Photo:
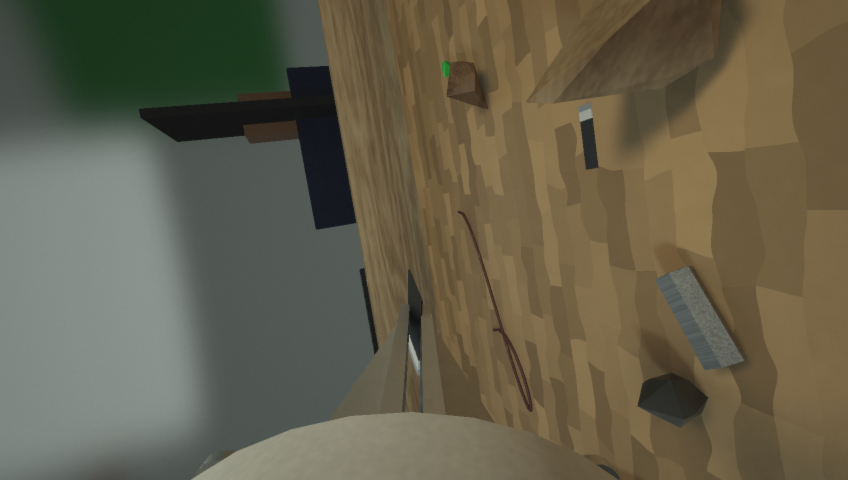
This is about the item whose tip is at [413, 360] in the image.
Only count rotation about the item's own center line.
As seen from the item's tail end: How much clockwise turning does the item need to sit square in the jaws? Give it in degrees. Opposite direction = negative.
+19
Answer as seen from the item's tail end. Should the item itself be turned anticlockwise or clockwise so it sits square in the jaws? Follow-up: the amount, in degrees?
19° clockwise
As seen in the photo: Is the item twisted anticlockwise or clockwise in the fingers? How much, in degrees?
19° anticlockwise
